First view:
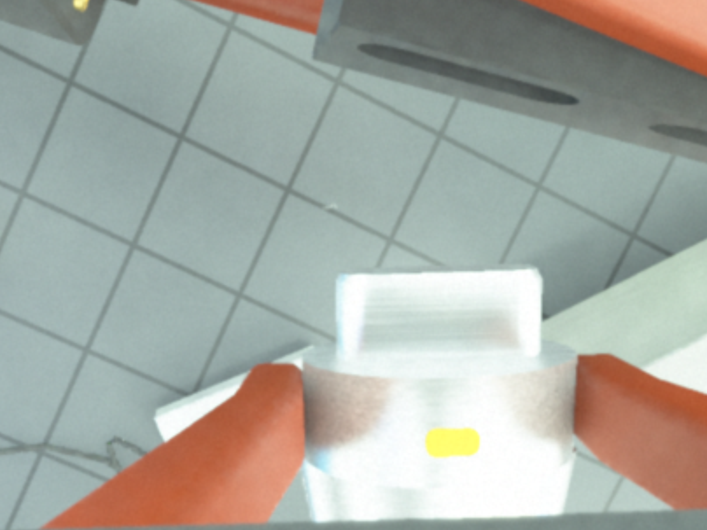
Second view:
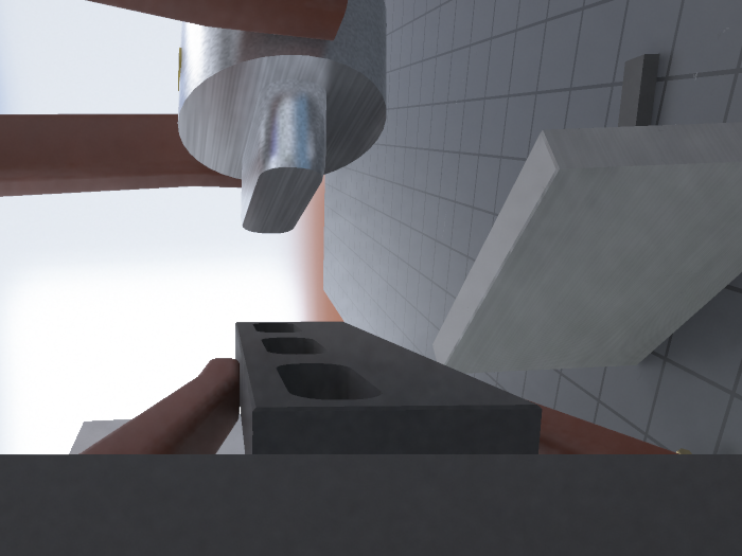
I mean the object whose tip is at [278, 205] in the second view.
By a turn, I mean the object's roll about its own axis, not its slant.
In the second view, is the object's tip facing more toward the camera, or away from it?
toward
